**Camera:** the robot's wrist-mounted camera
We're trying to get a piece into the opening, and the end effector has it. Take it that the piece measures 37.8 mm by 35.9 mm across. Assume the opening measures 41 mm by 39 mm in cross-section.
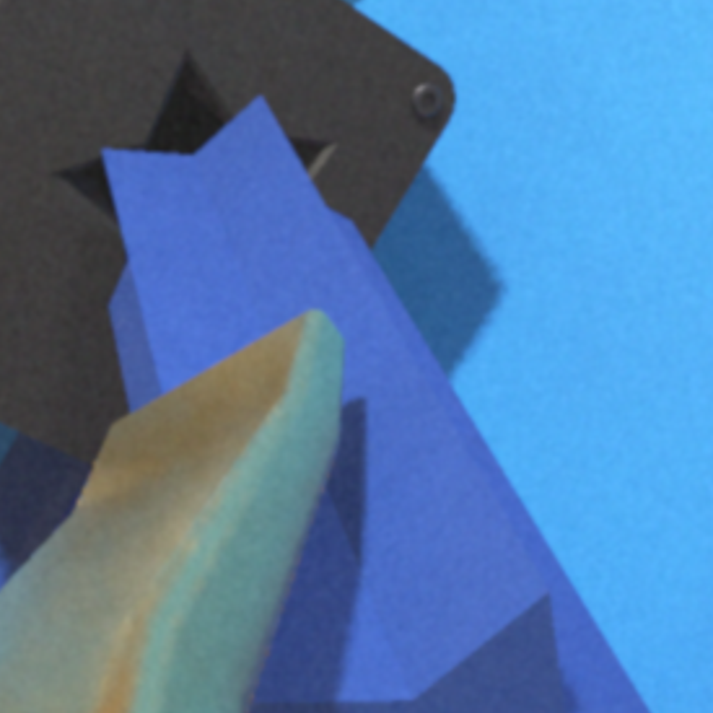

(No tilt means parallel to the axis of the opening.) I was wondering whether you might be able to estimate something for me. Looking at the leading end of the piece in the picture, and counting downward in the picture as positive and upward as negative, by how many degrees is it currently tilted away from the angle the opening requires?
-6°
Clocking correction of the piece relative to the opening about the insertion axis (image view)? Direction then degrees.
CCW 22 deg
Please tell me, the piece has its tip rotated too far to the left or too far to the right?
Too far to the right.
